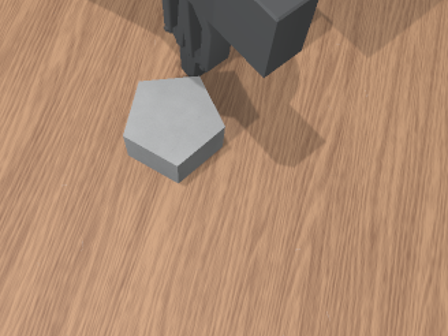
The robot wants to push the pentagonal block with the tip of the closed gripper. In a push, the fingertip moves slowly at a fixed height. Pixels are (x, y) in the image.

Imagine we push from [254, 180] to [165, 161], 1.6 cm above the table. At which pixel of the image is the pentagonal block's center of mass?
[173, 127]

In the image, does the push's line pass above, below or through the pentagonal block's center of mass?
Below it

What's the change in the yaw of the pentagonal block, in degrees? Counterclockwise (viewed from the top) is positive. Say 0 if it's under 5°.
-30
